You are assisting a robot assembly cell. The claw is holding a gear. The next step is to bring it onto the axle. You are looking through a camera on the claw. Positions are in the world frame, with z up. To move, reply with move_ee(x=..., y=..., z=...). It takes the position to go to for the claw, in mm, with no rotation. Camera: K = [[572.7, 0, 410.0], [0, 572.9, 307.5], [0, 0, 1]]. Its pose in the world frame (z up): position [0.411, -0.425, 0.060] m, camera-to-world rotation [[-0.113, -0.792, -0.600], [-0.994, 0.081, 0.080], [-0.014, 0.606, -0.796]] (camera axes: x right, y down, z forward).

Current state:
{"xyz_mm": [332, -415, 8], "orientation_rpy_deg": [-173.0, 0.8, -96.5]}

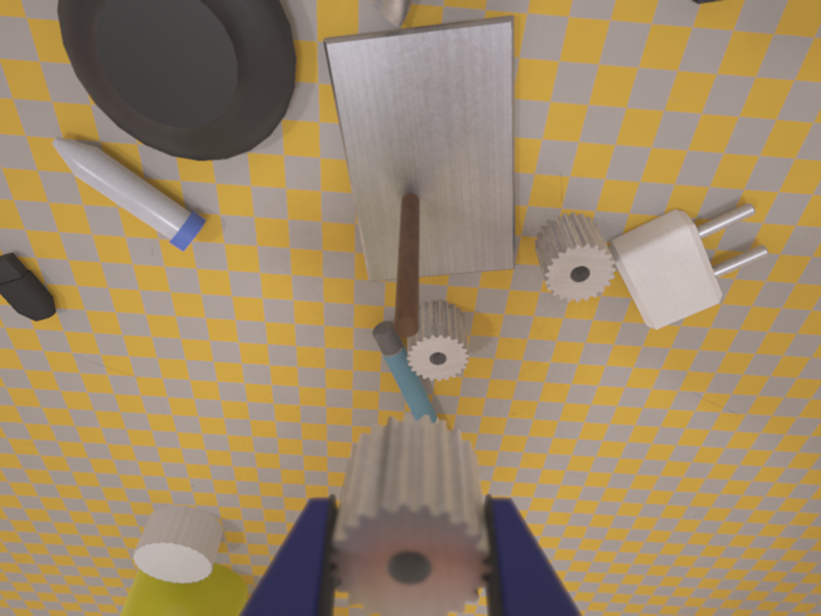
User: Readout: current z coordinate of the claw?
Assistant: 8 mm

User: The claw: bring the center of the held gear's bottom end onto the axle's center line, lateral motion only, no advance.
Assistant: move_ee(x=328, y=-412, z=8)
